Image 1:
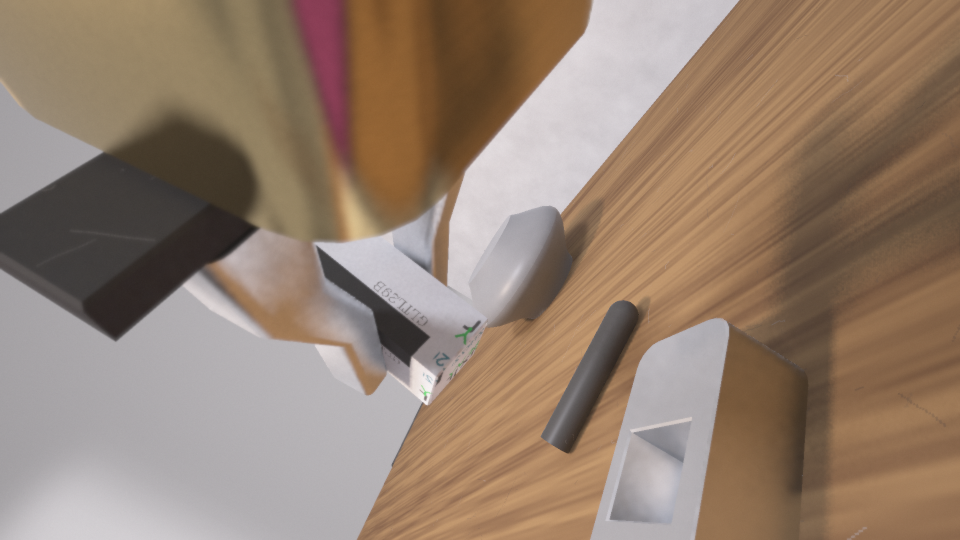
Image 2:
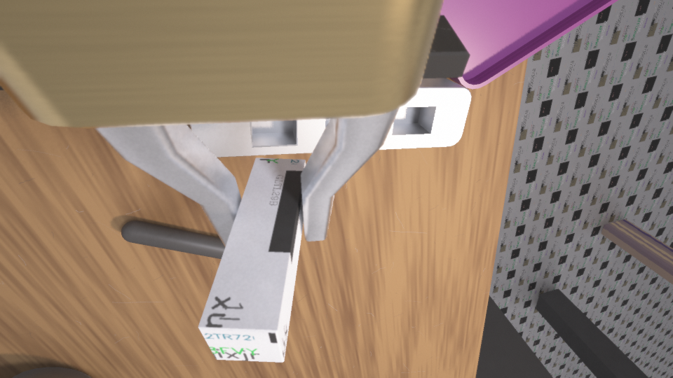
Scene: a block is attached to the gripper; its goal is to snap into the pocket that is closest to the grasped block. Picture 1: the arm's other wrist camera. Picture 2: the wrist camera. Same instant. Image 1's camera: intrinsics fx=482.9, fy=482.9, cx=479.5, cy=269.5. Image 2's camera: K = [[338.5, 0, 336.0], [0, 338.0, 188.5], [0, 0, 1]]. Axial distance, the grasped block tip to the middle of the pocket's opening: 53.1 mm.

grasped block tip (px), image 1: [458, 364]
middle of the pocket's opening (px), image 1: [647, 470]
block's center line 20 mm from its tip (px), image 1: [395, 313]
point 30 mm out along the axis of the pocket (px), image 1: [543, 410]
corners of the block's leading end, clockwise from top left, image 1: [487, 321], [474, 353], [429, 404], [438, 377]
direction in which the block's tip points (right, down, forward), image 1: [0.78, 0.58, -0.22]
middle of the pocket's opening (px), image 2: [274, 124]
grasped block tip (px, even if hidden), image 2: [282, 176]
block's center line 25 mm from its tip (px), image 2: [272, 223]
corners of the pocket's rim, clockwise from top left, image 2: [249, 103], [296, 102], [296, 144], [252, 146]
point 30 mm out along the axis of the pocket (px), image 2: [278, 148]
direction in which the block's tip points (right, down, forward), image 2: [0.03, -0.68, 0.74]
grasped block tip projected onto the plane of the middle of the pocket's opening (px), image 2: [274, 129]
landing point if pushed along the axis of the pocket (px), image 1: [641, 471]

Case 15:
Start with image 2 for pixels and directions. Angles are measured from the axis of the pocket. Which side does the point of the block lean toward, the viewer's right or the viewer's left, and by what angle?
The viewer's right, 15°

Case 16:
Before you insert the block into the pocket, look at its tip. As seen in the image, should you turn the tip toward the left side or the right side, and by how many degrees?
The left side, 15 degrees

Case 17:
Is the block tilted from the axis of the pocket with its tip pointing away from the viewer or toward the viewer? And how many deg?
toward, 11°

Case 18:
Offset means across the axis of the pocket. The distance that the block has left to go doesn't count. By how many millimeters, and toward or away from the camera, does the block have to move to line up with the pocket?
2.3 mm toward the camera.

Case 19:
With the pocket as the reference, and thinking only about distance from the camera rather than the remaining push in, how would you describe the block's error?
Further from the camera than the target

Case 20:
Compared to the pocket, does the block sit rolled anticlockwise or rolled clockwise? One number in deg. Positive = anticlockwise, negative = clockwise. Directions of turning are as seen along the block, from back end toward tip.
3

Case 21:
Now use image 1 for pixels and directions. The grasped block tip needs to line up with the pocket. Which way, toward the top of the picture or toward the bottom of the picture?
up
